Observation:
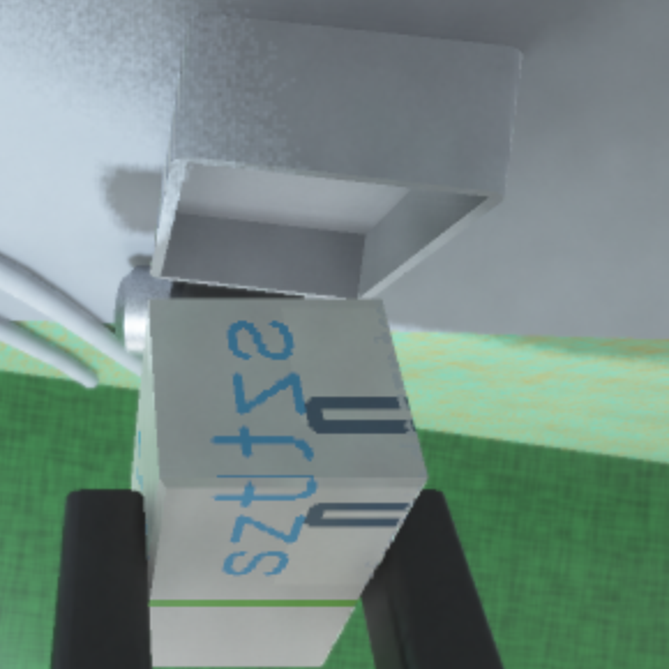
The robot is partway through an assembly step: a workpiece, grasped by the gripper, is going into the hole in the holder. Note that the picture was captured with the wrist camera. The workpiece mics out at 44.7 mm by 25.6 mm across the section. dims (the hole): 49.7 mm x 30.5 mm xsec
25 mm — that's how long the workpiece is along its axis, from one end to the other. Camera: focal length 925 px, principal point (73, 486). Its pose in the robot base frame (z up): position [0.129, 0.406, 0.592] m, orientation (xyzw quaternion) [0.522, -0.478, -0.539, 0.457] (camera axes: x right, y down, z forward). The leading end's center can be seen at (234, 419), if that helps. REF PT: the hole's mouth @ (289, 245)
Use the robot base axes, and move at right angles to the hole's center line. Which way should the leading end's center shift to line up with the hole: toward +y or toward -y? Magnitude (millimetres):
-y, 4 mm
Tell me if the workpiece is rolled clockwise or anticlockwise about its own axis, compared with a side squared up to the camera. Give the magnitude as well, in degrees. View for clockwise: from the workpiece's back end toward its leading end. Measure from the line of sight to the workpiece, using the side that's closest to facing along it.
clockwise, 12.4 degrees
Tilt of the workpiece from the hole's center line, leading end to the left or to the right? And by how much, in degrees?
left, 11.7 degrees
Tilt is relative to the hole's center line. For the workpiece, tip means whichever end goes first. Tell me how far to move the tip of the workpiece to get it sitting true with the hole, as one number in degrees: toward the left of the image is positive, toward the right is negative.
-11.7°
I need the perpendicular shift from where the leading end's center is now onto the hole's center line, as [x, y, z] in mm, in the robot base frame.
[1.7, -3.9, 0.0]
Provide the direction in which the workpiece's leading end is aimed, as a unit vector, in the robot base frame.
[-0.55, 0.13, -0.82]
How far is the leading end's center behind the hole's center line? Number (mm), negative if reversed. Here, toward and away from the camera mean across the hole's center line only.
1
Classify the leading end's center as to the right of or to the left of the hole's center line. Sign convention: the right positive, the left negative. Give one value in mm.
-4
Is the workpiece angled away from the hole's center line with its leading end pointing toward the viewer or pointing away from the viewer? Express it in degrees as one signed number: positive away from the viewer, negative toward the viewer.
32.6
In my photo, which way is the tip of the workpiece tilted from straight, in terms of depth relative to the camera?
Away from the camera
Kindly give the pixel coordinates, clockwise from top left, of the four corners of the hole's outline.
(187, 162), (489, 196), (357, 299), (160, 276)
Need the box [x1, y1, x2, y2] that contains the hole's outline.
[160, 162, 489, 299]
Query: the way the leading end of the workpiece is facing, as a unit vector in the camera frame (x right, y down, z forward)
[0.00, -0.83, 0.56]
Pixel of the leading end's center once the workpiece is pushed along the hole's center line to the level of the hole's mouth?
(257, 245)
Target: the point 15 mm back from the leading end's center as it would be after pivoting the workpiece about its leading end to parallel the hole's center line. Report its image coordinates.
(220, 534)
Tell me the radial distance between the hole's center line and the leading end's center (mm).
4 mm
